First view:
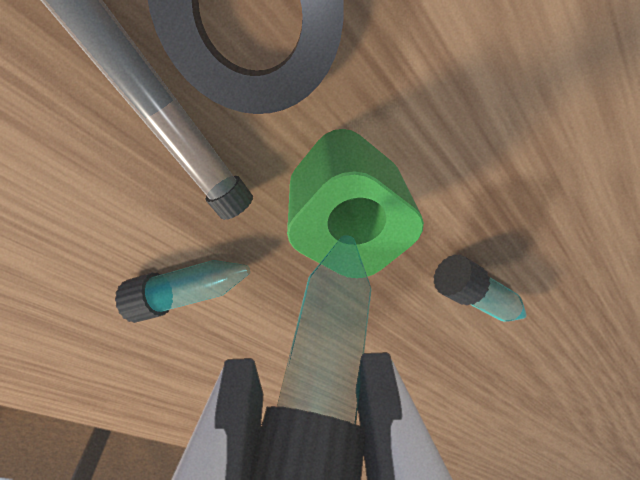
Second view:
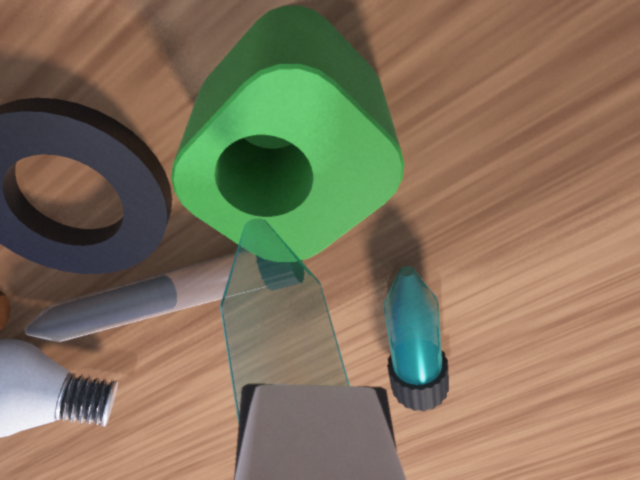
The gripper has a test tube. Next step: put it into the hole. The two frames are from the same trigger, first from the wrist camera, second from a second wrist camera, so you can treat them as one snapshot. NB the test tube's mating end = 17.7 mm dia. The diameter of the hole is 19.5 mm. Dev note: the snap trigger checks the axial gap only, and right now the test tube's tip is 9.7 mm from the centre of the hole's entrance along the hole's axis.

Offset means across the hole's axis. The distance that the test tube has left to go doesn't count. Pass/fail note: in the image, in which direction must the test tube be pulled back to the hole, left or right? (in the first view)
Right

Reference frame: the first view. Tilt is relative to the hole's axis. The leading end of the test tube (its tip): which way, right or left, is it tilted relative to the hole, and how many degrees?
Right, 17°

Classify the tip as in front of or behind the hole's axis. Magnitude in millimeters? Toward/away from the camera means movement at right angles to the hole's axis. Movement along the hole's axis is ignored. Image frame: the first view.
1.8 mm in front

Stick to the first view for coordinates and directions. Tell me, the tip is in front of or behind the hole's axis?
In front

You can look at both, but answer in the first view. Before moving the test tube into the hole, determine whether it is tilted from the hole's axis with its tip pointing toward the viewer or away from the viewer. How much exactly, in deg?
11° toward

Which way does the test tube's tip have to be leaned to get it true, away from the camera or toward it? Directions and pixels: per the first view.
Away
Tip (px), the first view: (347, 239)
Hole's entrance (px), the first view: (356, 222)
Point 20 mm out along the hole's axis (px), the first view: (366, 265)
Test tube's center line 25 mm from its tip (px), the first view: (333, 316)
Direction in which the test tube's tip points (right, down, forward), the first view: [0.19, -0.80, 0.57]
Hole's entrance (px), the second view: (264, 178)
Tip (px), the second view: (255, 225)
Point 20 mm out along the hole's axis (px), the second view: (257, 245)
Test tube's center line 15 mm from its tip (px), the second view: (271, 294)
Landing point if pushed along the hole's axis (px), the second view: (258, 195)
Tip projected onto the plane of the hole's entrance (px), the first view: (344, 220)
